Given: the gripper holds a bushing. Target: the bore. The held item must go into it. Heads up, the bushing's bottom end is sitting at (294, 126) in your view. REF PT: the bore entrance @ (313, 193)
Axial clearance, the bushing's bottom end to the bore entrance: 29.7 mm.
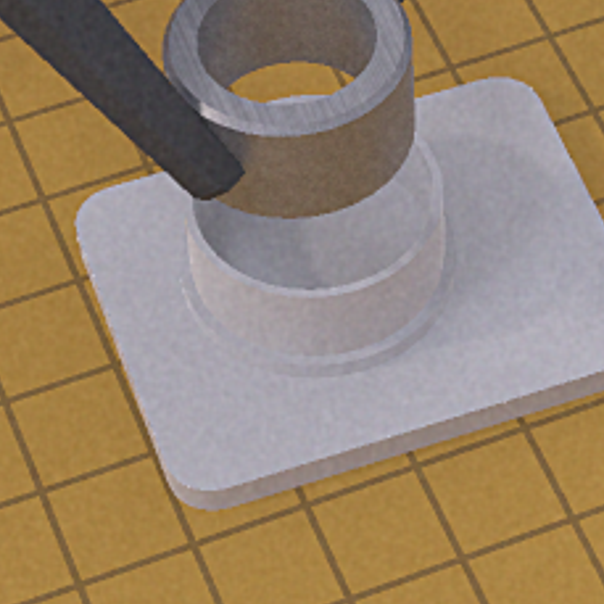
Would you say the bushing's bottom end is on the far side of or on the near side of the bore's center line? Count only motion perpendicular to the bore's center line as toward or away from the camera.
near side
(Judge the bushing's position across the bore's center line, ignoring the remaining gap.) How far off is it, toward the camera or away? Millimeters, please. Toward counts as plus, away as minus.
+10 mm
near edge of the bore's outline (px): (320, 289)
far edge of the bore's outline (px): (305, 102)
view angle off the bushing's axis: 42 degrees
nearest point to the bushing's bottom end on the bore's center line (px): (304, 77)
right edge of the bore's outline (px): (433, 184)
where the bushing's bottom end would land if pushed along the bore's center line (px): (303, 240)
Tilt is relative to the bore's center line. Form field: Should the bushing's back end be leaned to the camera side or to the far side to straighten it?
The back end should be leaned 2° to the camera side.
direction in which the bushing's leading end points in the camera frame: [0.02, 0.60, 0.80]
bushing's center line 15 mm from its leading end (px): (288, 61)
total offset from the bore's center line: 10 mm
